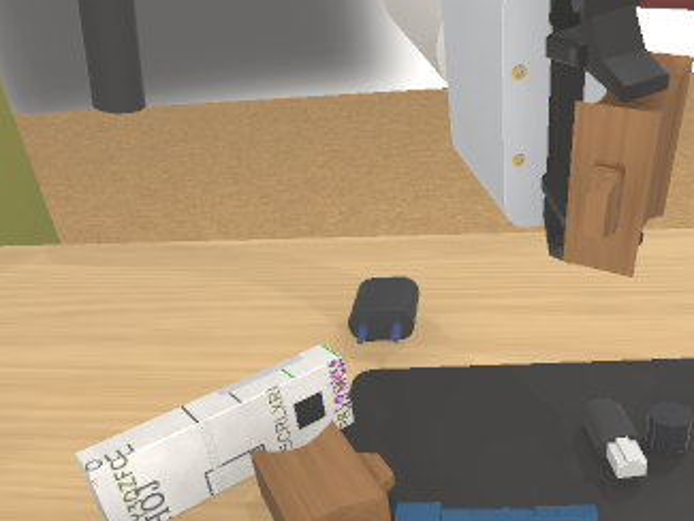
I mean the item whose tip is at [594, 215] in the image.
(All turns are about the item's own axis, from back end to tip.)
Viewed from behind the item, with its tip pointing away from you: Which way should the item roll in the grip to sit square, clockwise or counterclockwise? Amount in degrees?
0°

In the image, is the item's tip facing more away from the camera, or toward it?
toward
